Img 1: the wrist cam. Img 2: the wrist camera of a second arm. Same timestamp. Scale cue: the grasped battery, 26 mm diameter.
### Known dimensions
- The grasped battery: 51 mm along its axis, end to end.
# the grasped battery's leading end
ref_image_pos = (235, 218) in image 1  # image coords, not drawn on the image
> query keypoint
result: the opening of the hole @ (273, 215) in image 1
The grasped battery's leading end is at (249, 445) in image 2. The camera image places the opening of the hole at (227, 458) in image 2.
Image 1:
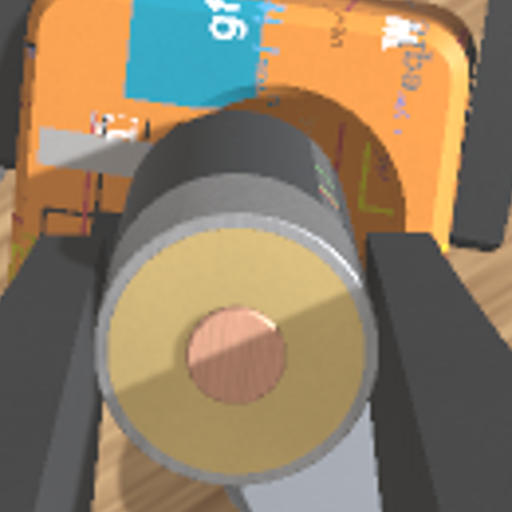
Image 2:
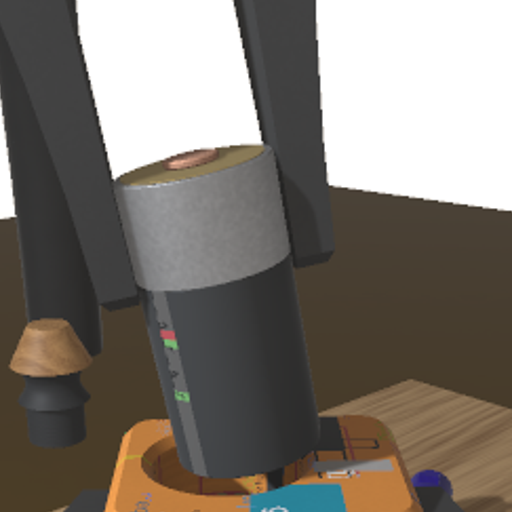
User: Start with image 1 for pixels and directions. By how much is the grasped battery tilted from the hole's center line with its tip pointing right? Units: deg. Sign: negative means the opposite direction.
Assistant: -10

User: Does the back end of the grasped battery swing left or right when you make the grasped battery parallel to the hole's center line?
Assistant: Left

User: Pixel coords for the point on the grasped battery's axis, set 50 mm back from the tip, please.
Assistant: (235, 353)

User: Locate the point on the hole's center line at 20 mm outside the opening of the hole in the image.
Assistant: (244, 261)

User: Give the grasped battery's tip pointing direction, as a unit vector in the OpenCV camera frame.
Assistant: [0.02, -0.22, 0.98]

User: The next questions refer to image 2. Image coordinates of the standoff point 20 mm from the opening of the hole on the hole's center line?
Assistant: (224, 352)

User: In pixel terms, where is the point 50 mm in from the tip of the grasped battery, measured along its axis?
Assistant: (191, 163)

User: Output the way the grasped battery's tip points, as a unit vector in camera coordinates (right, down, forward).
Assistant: [0.20, 0.87, 0.45]

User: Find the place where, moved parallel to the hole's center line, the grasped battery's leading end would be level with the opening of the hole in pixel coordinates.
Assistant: (249, 456)

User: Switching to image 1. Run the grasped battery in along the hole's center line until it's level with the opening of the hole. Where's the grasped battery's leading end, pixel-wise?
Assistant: (238, 213)

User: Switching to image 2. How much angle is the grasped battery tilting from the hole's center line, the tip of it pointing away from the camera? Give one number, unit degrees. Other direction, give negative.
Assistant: 2

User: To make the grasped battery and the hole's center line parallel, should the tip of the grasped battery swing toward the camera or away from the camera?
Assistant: Toward

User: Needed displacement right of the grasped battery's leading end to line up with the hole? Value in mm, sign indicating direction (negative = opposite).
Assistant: -4.1
